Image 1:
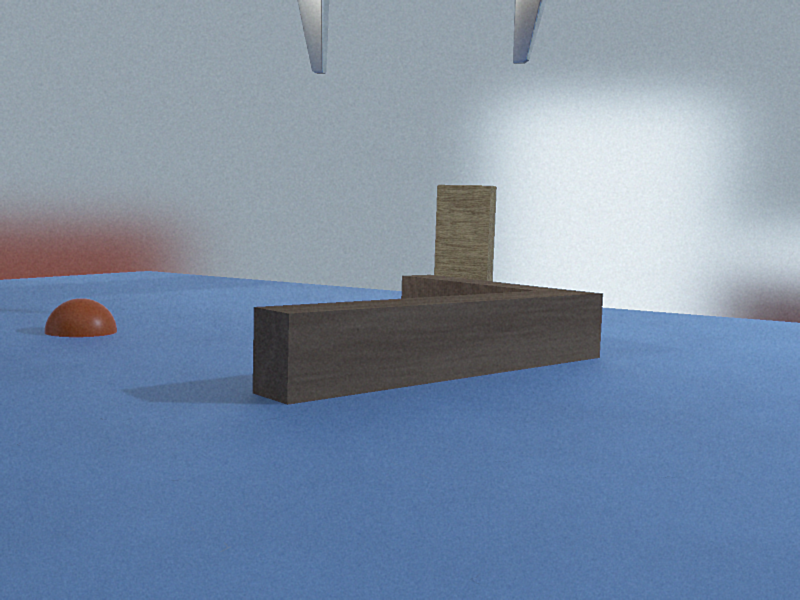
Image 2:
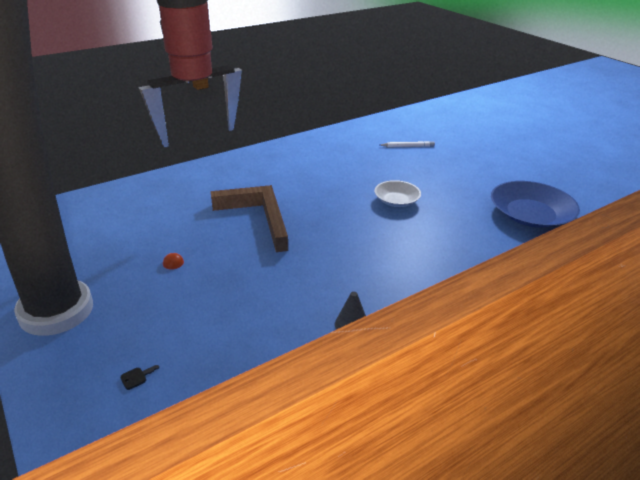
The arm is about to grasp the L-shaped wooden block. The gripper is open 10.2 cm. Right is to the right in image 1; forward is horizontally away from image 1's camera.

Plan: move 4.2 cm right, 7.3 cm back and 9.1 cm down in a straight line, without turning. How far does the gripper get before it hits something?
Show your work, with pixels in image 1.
Path of the gripper's tip: [414, 68] to [510, 265]
Height above the table: 12.8 cm to 3.7 cm
Nothing is in the way.
Answer: All the way
